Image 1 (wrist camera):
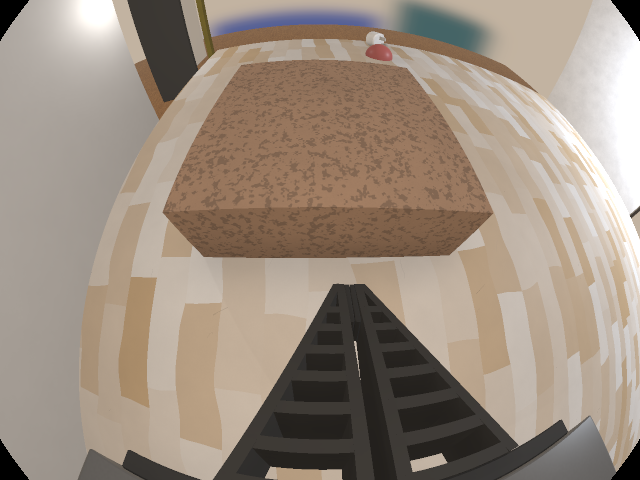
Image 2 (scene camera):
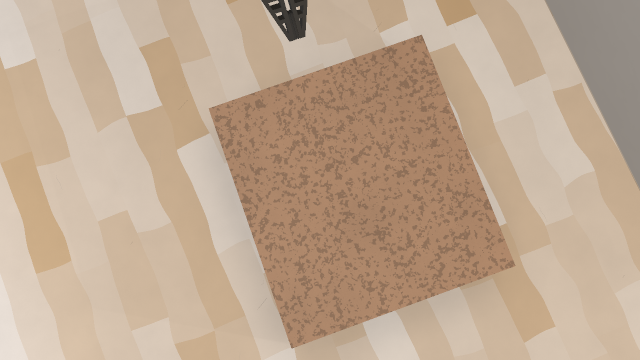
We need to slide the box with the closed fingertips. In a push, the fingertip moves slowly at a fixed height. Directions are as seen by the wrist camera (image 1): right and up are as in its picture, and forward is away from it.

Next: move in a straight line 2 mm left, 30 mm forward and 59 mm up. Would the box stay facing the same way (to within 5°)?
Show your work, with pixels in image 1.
The push goes from (347, 294) to (338, 183).
In image 1, it goes mostly up.
The center of mass is at (327, 130). Projected to the push's height, it's at (328, 114).
The push's line passes through the center of mass.
Pushing up, through the center of mass, slides it with almost no turn.
Answer: Yes.

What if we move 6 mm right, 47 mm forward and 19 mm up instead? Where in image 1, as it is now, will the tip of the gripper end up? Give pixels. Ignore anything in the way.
(349, 249)

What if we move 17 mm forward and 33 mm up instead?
(344, 224)
